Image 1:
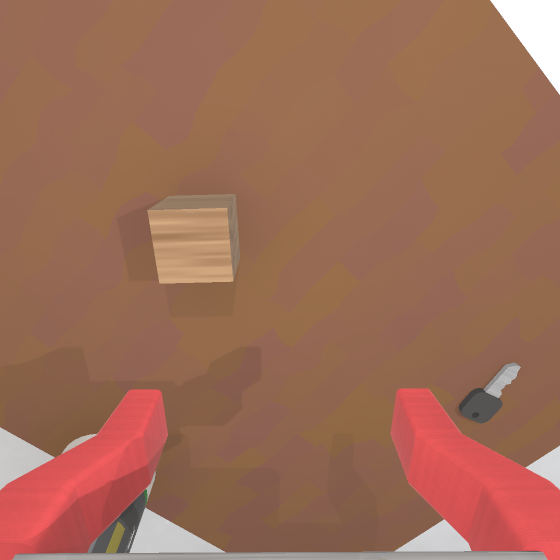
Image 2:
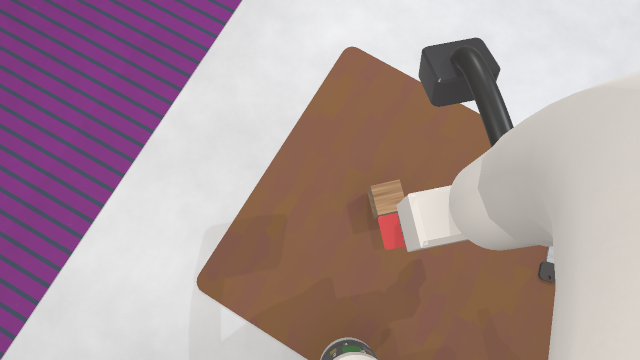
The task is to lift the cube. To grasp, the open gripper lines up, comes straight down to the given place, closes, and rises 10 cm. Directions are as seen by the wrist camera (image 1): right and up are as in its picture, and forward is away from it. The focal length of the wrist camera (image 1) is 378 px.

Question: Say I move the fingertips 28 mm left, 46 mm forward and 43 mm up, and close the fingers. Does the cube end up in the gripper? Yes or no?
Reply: Yes
